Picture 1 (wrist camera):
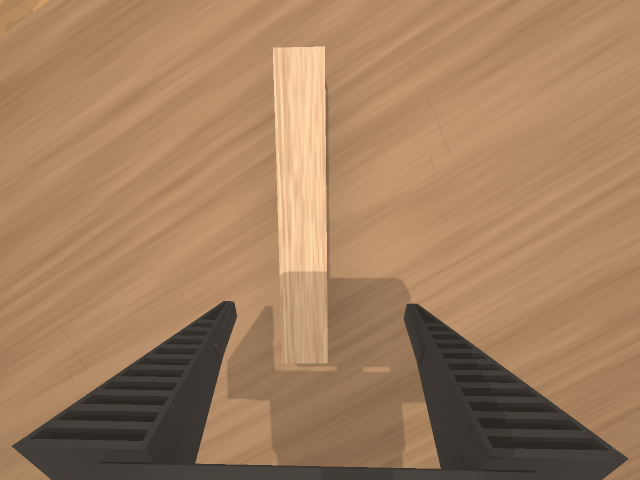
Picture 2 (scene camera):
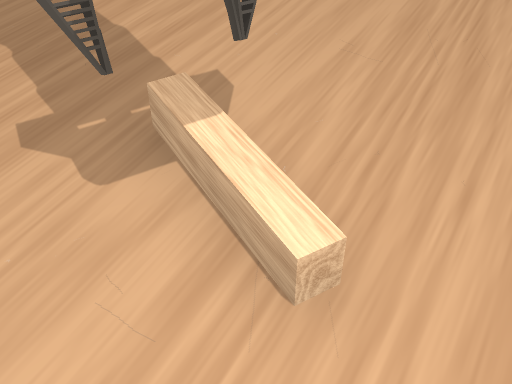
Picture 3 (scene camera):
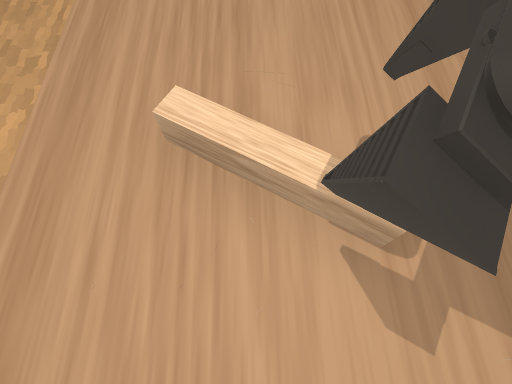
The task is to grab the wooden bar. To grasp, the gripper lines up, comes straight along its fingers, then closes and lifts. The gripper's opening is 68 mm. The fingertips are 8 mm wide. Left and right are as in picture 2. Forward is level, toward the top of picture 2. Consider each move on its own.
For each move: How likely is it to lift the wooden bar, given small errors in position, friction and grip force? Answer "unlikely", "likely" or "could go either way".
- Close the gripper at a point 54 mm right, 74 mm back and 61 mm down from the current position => likely
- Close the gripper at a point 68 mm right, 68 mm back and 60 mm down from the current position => likely
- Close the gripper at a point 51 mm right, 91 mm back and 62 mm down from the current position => likely
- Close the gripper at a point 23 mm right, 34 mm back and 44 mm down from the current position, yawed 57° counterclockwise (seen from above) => unlikely
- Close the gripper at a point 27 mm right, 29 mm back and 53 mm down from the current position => likely
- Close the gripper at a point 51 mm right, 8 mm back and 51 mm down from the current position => unlikely
